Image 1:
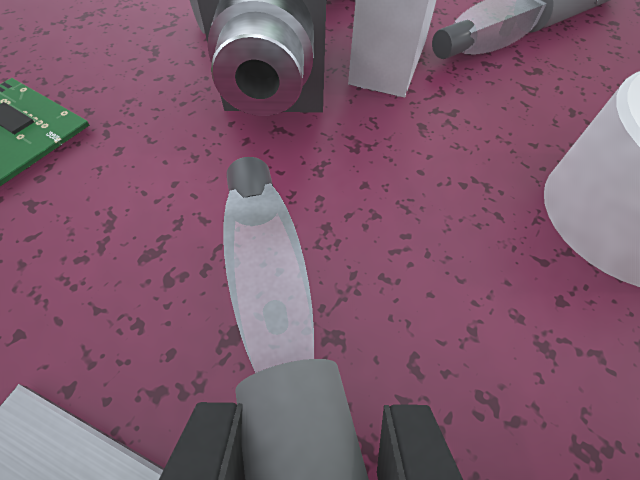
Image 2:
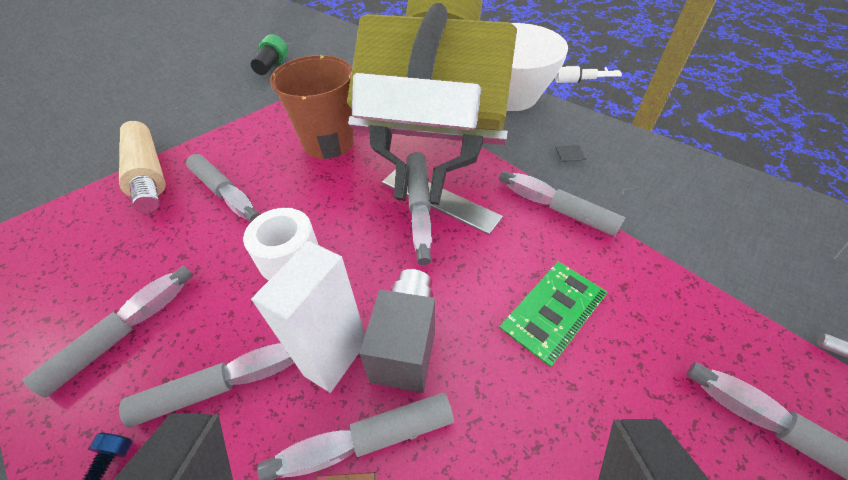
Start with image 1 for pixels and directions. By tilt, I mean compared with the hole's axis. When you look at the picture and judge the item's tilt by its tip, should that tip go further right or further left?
The tip should go further right.

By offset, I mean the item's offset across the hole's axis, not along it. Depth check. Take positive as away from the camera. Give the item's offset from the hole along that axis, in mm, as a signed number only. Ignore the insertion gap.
+8.2

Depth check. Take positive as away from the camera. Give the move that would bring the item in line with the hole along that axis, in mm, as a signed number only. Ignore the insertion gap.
-8.2

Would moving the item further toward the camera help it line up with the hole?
Yes

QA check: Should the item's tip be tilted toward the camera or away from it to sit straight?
The tip should be tilted 7.3° toward the camera.

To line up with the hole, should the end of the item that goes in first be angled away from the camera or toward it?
toward
